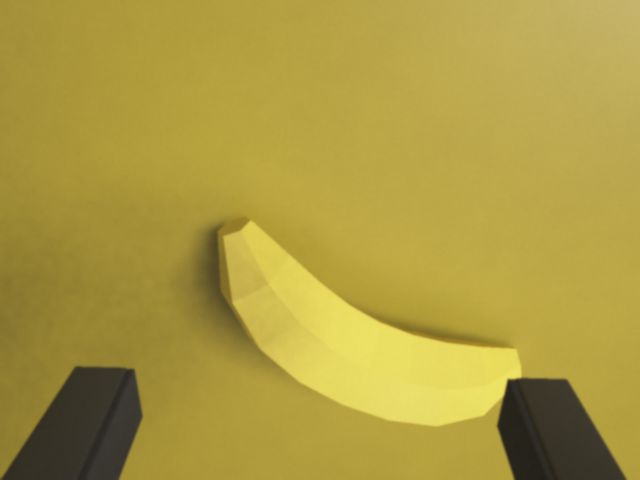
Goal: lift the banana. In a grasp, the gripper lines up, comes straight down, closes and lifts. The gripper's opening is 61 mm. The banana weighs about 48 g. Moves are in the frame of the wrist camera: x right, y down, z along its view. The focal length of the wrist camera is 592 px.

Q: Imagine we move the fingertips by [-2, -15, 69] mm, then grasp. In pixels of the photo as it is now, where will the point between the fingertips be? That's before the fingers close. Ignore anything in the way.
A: [312, 281]

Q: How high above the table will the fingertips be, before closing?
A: 16 mm

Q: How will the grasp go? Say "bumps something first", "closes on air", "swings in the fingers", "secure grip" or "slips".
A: slips

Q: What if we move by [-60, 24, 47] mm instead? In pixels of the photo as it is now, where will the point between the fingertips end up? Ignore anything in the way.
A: [76, 441]

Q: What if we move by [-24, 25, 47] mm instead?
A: [223, 447]

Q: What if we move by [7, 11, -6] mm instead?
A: [365, 477]

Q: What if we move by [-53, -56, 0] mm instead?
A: [3, 65]

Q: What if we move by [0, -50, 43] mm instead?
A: [320, 144]

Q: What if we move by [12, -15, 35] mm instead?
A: [373, 291]

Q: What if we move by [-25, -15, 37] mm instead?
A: [213, 290]
